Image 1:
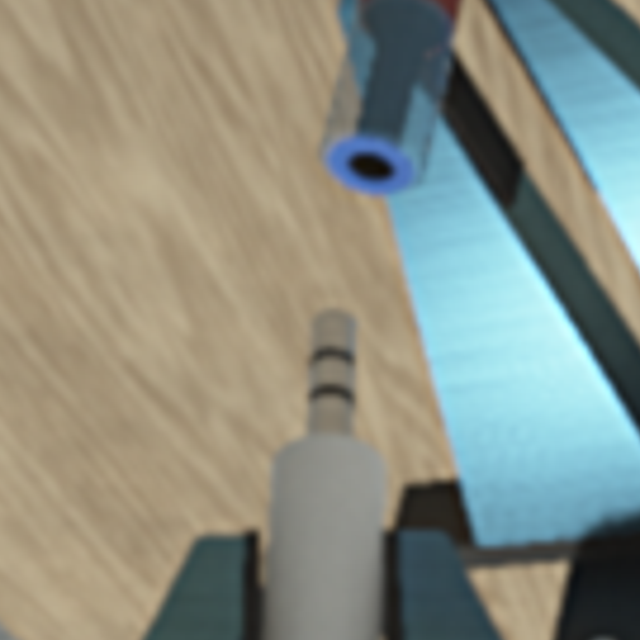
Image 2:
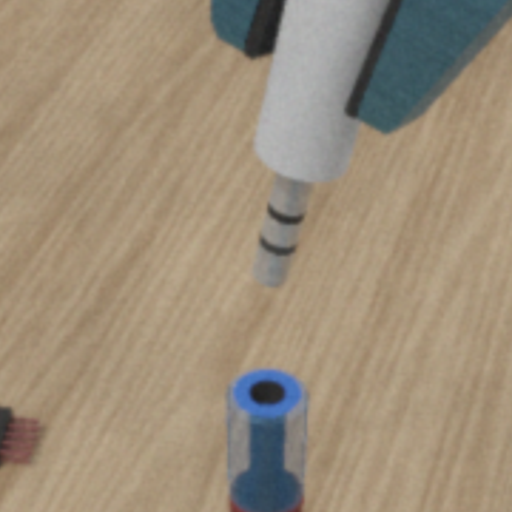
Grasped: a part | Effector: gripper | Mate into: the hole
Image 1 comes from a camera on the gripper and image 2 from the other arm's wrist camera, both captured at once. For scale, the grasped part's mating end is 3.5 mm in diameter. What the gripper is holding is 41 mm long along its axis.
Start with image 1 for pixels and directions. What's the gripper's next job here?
Swing the part's back end 9 degrees left and 7 degrees to the far side, pivoting on its leading end. Then slide it straight in.
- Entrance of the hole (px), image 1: (371, 166)
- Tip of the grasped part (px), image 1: (334, 318)
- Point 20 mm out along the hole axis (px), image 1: (321, 373)
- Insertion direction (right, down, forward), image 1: [0.16, -0.87, 0.46]
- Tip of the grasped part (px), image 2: (268, 279)
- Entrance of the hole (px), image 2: (267, 392)
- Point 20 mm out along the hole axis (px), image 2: (268, 235)
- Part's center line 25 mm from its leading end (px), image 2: (332, 36)
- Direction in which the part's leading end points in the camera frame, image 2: [-0.25, 0.66, 0.71]
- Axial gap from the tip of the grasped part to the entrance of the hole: 14.9 mm
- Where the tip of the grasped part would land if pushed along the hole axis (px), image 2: (267, 392)
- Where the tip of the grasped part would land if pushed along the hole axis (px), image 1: (370, 166)
